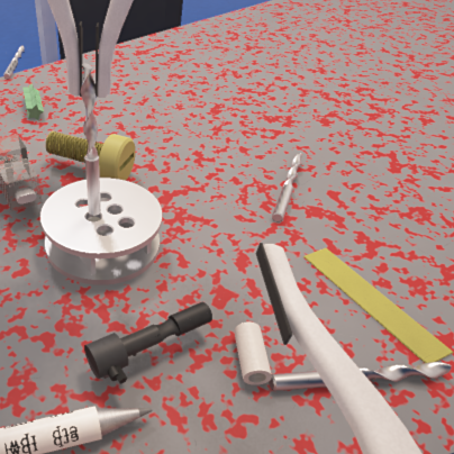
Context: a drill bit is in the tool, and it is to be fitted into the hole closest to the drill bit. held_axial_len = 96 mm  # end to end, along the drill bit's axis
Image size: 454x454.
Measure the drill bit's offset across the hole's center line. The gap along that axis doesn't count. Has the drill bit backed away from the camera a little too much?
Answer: Yes
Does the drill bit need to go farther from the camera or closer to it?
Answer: Closer to the camera, by 2 mm.
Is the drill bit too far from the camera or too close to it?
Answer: Too far from the camera, by 2 mm.
